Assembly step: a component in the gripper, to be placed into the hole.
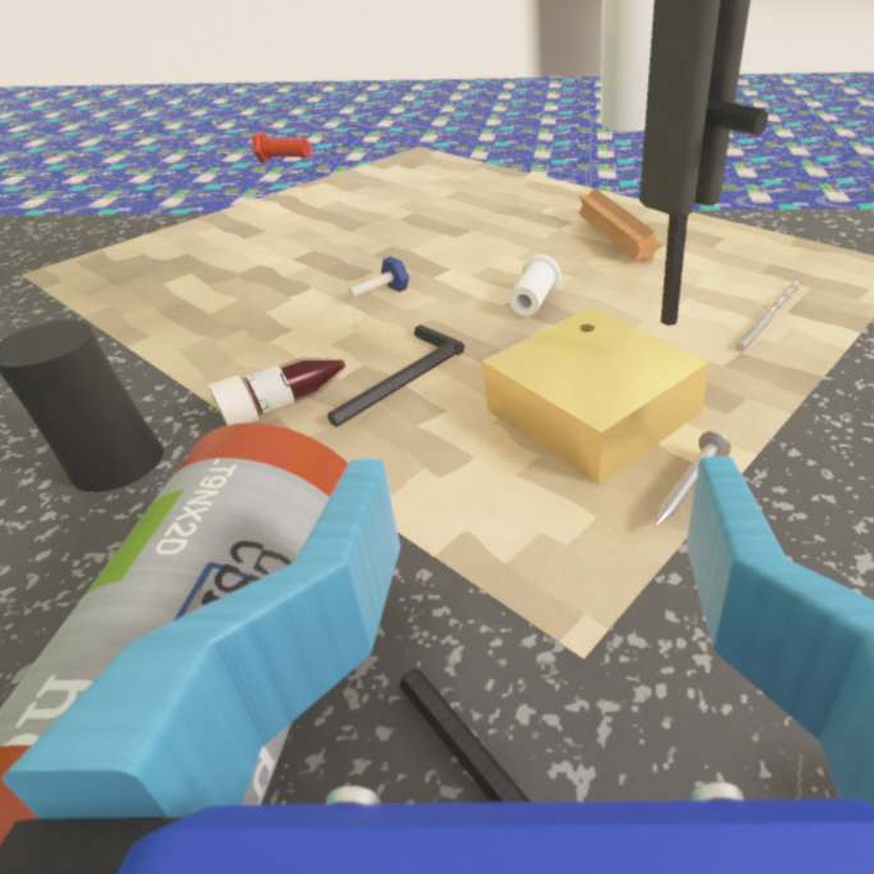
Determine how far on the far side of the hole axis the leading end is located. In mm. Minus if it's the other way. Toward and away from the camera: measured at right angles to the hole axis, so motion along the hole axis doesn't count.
-22.3

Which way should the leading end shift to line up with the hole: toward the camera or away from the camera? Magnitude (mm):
Away, 22.3 mm

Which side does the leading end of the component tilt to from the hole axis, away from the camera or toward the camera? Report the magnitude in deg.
Away, 1.0°

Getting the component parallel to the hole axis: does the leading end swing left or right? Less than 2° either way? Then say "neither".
neither

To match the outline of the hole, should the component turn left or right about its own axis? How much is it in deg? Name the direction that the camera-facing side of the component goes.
Hard to tell from this view: probably between 19.0° left and 13.0° right. I'd look again from closer, or from another side.

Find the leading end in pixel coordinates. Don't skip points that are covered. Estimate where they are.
[668, 322]

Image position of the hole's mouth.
[586, 328]

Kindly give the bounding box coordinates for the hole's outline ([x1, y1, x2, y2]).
[578, 323, 595, 332]

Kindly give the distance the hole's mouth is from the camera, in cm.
25.1 cm

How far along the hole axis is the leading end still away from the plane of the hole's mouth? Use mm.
16.0 mm

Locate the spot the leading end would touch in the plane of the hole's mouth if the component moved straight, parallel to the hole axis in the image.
[664, 362]

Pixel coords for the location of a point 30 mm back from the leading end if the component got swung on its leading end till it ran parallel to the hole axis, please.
[678, 234]
